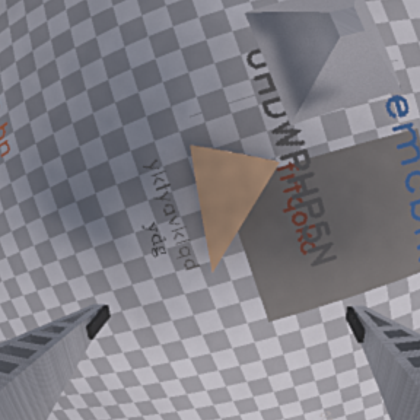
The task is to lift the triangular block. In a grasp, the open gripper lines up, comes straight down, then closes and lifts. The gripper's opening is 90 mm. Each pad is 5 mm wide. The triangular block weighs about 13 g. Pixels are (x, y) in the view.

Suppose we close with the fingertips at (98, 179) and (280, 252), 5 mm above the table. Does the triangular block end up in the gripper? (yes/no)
yes
